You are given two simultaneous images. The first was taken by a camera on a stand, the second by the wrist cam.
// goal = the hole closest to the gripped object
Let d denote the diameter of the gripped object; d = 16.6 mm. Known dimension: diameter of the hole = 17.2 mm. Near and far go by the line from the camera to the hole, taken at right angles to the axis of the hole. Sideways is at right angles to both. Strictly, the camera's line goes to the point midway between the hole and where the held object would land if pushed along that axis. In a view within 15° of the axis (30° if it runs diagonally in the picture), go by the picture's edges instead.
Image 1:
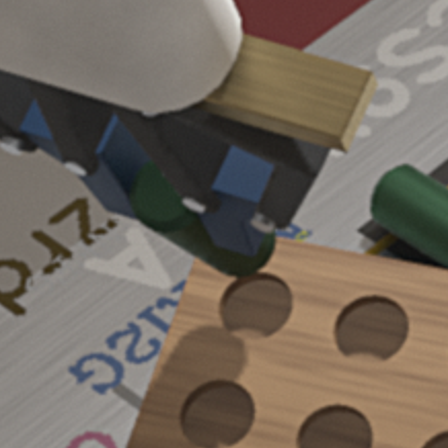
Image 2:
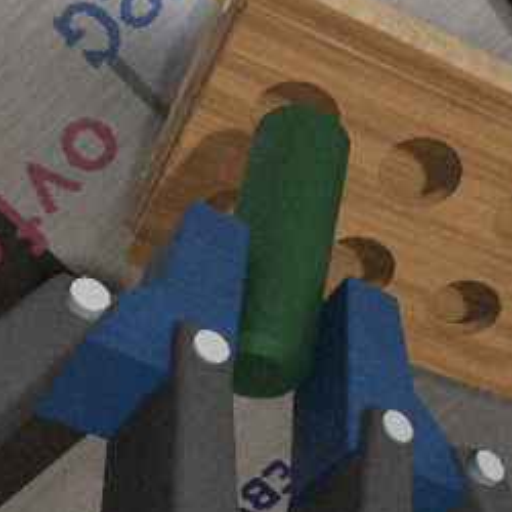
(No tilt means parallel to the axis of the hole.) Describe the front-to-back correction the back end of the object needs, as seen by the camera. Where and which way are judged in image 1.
Leaning away from the camera

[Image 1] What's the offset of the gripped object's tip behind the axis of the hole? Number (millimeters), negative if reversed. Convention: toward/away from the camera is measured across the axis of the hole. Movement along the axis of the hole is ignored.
+7

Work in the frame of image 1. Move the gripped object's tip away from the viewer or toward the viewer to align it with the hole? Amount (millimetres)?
7 mm toward

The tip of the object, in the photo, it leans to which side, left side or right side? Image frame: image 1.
right

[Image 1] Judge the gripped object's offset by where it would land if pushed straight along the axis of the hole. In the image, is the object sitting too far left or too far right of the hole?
Right

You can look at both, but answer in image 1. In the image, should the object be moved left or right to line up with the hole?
Left
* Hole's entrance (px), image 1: (255, 305)
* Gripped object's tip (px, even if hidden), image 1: (243, 243)
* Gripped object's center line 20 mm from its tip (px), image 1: (212, 223)
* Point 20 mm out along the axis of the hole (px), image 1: (236, 266)
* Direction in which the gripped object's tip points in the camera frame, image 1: [0.22, 0.18, 0.96]
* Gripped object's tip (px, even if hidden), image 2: (304, 133)
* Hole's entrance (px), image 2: (295, 120)
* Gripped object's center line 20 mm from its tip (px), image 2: (285, 220)
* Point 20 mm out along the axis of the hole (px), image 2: (294, 179)
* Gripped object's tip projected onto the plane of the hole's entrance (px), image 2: (305, 86)
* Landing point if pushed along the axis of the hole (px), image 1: (259, 275)

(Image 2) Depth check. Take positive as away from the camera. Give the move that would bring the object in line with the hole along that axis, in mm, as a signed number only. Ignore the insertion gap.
+7
